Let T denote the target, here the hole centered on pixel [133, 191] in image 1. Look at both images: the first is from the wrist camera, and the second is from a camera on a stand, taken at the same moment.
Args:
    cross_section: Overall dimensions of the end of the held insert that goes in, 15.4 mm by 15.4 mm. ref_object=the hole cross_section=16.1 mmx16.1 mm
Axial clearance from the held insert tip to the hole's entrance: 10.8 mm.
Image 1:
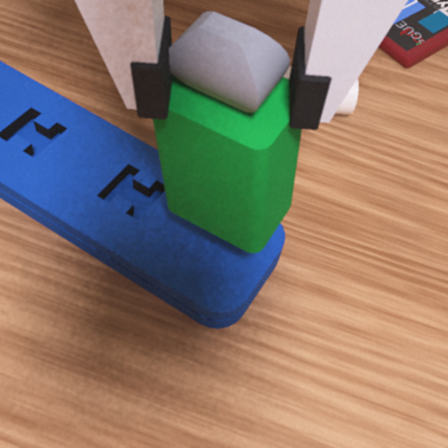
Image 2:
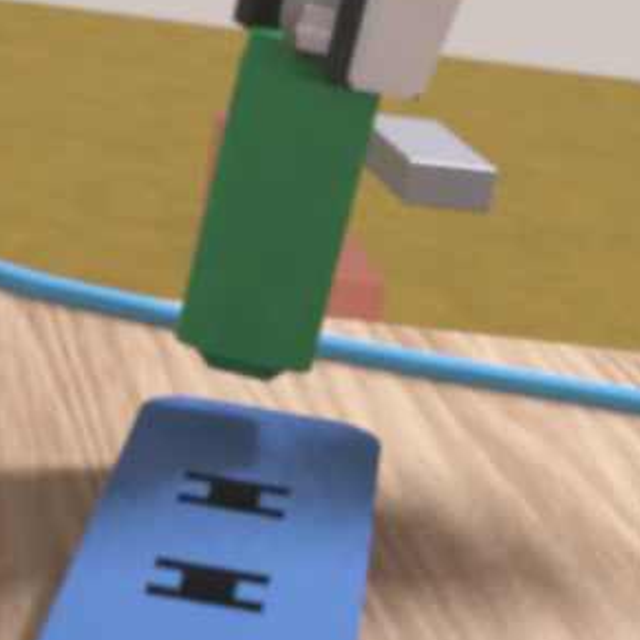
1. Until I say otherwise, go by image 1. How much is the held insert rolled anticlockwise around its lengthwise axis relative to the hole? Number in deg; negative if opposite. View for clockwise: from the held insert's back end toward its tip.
1
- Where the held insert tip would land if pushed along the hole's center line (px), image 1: (226, 234)

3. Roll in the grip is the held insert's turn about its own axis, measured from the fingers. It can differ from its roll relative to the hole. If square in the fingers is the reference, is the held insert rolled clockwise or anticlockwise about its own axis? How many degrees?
Clockwise, 29°
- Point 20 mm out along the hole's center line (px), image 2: (254, 366)

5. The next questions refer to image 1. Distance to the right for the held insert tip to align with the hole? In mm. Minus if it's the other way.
-29.8

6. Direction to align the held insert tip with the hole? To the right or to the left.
Left
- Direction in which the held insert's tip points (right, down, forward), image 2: [-0.23, 0.92, 0.32]
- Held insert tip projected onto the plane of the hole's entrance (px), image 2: (230, 430)
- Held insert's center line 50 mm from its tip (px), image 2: (313, 68)
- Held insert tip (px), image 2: (240, 365)
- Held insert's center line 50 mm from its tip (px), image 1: (228, 98)
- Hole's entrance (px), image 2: (234, 494)

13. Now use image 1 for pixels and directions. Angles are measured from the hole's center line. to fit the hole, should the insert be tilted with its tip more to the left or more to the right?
left

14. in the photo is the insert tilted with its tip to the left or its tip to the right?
right

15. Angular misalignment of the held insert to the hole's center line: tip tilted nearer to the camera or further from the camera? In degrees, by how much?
Further, 2°

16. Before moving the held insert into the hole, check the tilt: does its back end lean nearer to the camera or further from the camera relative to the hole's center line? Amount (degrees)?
Nearer, 2°
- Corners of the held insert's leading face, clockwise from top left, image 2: (213, 349), (271, 363), (267, 382), (208, 368)
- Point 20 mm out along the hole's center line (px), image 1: (130, 150)

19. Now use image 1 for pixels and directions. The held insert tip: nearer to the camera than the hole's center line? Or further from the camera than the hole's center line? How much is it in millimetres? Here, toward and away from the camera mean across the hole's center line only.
Nearer, 15.0 mm

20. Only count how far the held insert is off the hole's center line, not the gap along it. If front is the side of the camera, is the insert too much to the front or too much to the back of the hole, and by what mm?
Too much to the front, 15.0 mm.
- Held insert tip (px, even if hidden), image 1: (229, 215)

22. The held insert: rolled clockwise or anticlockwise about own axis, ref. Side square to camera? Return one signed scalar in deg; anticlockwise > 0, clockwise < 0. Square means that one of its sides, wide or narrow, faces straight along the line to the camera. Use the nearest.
-32
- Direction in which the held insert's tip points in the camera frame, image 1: [-0.03, 0.56, 0.83]
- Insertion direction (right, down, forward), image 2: [-0.15, 0.96, 0.25]

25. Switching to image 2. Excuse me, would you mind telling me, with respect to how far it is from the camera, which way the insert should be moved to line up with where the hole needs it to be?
Nearer the camera

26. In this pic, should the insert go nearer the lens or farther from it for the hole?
Nearer
